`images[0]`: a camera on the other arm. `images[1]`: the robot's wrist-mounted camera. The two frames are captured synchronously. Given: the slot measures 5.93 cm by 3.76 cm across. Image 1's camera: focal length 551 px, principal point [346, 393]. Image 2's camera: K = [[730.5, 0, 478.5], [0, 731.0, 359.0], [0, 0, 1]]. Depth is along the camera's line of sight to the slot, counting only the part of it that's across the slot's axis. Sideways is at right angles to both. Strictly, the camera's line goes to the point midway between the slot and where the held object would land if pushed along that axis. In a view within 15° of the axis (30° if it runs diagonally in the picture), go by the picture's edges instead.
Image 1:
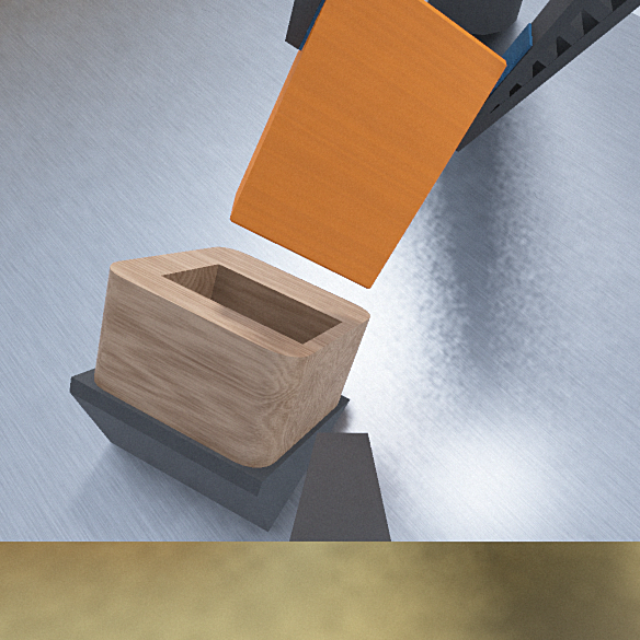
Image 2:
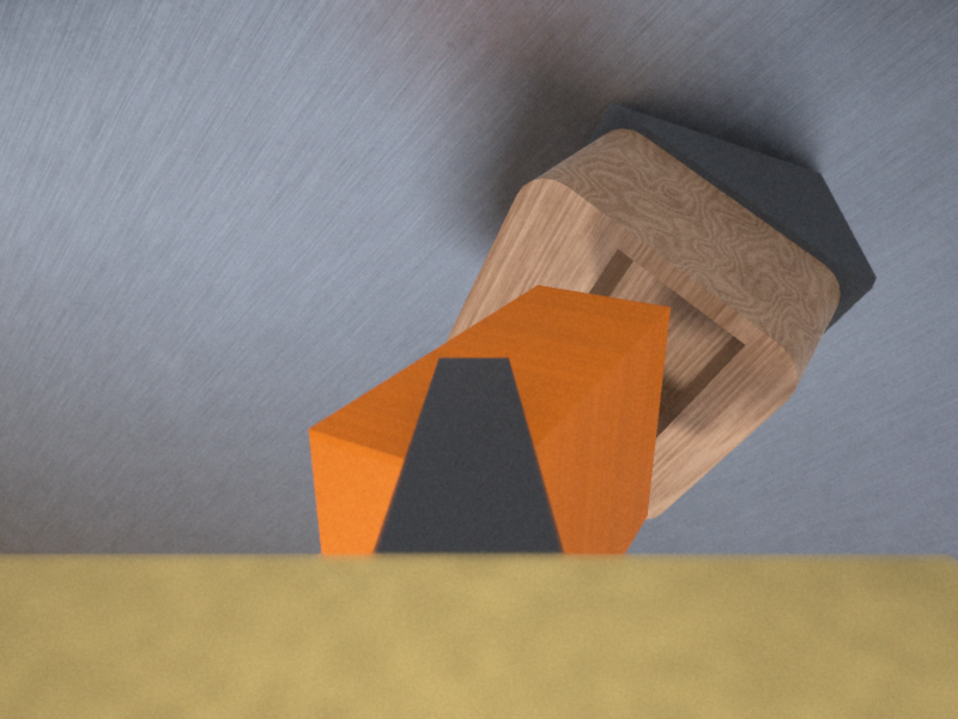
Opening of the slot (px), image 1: [256, 299]
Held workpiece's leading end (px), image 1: [300, 242]
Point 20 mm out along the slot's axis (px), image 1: [270, 249]
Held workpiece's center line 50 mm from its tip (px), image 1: [372, 103]
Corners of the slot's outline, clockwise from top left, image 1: [160, 275], [218, 264], [342, 321], [302, 344]
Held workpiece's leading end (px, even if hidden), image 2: [595, 401]
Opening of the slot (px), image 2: [621, 370]
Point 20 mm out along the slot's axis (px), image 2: [587, 410]
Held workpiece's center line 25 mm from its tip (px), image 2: [550, 449]
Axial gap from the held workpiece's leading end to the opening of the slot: 26.9 mm
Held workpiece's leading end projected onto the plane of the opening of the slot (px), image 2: [641, 346]
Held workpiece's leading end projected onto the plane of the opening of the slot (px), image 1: [280, 311]
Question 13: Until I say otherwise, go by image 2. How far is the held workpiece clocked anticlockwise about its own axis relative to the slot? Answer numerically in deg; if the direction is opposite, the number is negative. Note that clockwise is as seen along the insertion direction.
30.2
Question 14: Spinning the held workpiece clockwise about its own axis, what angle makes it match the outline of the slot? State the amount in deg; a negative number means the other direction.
30.2
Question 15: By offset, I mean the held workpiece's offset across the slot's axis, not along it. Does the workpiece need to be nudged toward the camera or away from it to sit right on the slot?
Away from it
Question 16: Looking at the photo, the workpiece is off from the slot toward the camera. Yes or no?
Yes
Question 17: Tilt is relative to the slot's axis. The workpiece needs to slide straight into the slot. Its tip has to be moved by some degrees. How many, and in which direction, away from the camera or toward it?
10.9 degrees, toward the camera.
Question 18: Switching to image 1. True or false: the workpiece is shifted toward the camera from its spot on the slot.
True
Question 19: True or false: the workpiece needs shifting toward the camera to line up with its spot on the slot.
False
